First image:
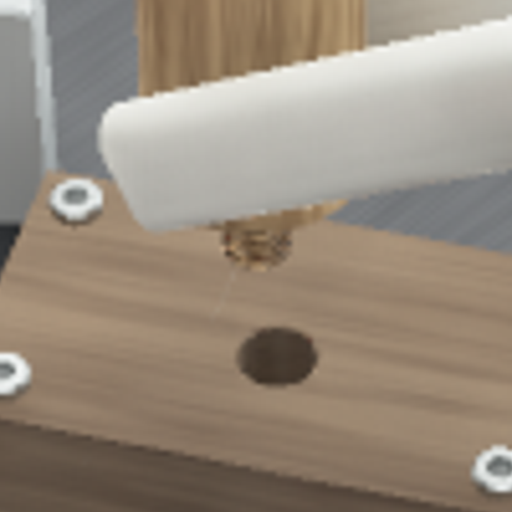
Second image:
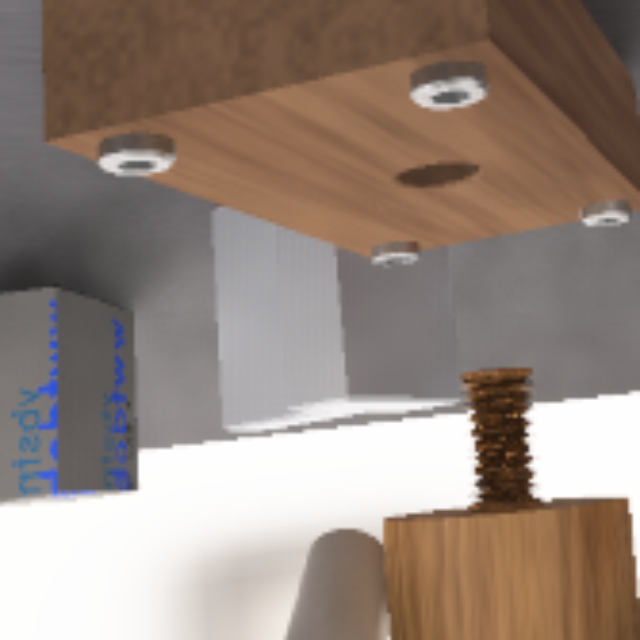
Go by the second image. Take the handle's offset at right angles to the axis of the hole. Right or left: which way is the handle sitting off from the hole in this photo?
right
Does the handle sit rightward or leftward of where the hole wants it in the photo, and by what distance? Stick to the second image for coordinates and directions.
Rightward, 4 mm
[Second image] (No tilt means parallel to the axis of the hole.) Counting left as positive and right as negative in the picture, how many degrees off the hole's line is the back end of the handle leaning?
2°
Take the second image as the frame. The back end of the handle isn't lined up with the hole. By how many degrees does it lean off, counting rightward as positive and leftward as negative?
-2°
